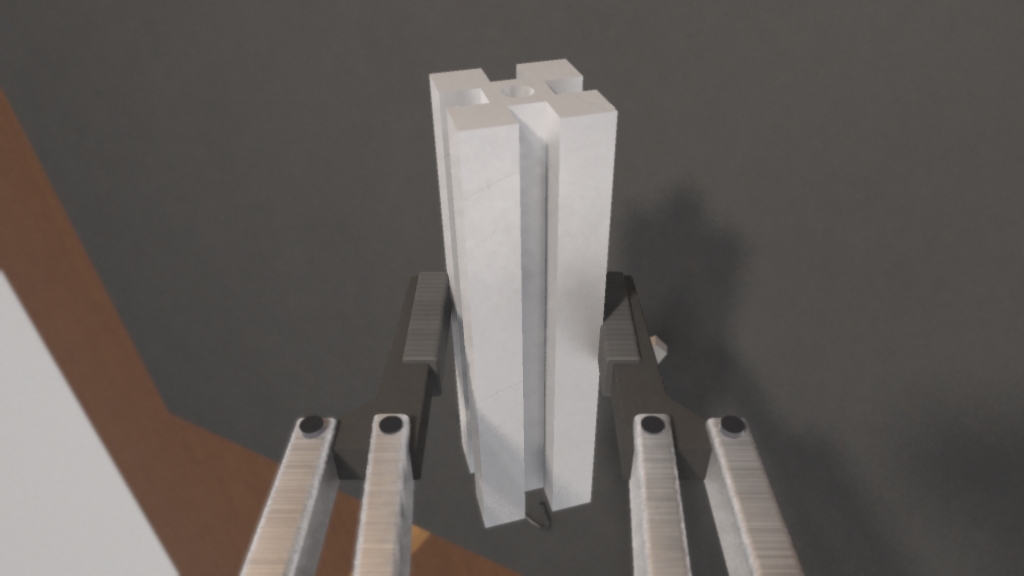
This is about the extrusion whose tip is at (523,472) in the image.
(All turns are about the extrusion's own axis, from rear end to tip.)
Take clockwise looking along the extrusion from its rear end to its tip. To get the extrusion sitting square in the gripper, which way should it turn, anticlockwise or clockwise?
Clockwise

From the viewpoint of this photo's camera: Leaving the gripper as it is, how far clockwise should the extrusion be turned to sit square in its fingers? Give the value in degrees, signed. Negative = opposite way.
16

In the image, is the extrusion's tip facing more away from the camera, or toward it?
Away
